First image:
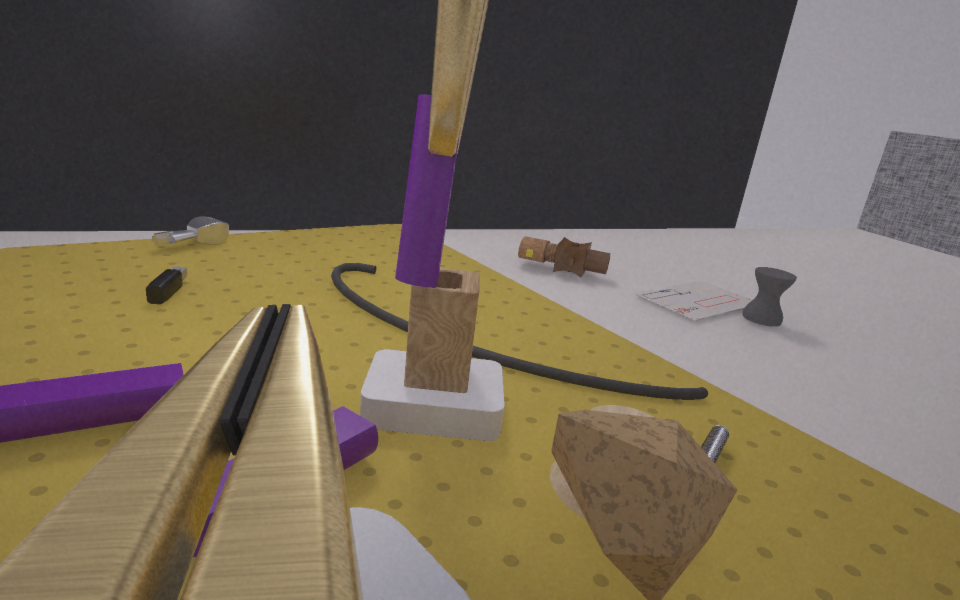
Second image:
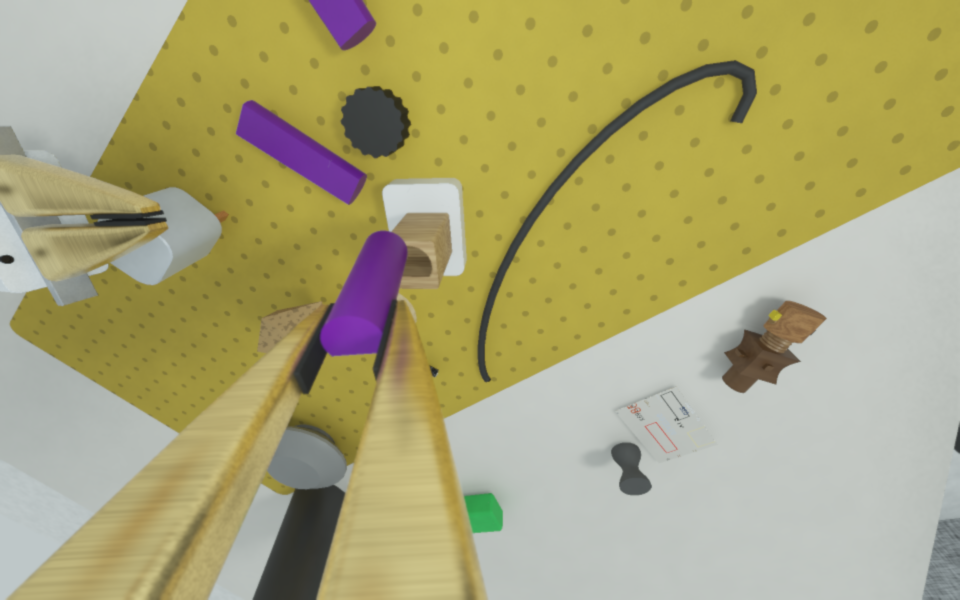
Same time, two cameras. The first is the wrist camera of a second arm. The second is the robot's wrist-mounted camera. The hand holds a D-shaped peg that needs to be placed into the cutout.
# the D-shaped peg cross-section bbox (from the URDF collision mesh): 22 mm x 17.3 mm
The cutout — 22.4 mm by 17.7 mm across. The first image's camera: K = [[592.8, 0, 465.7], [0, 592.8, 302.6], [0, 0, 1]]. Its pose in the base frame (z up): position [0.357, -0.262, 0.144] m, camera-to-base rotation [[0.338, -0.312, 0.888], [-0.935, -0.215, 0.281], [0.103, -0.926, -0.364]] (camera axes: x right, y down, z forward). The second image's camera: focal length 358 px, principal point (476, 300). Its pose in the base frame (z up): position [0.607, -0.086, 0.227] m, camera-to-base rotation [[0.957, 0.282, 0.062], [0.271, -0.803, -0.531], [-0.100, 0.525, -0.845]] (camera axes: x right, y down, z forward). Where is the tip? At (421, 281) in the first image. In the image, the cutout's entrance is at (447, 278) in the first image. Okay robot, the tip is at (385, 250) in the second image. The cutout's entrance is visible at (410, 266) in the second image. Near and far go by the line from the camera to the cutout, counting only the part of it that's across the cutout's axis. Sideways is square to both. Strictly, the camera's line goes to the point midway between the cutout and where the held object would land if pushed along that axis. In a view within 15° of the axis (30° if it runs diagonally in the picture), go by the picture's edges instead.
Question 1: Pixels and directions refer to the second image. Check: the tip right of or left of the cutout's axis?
left

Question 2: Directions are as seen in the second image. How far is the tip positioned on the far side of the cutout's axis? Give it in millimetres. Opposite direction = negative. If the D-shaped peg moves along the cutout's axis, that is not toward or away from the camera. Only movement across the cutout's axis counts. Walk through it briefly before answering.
The second image: tip at (385, 250), cutout at (410, 266)
The first image: tip at (421, 281), cutout at (447, 278)
Let g be the gap along the axis, d the offset away from the second image's camera, and s the offset to the right in the second image
s ≈ -14.8 mm
In the second image it looks -0.7 mm out along the axis: 0.51 g + 0.86 d + 0.06 s = -0.7
In the first image it looks -1.9 mm out along the axis: 0.94 g - 0.21 d + 0.25 s = -1.9
Solving: g = 1.7 mm, d = -0.8 mm
Answer: -0.8
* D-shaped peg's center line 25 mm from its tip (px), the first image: (430, 219)
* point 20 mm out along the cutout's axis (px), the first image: (451, 233)
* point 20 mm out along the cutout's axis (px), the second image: (400, 284)
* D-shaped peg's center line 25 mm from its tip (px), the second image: (377, 275)
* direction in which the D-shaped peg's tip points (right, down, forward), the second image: [-0.05, -0.56, 0.83]
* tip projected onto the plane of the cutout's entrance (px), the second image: (387, 249)
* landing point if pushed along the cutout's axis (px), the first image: (421, 285)

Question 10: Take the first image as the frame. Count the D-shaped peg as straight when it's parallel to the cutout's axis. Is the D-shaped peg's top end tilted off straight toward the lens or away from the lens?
Away from the lens, 8 degrees.
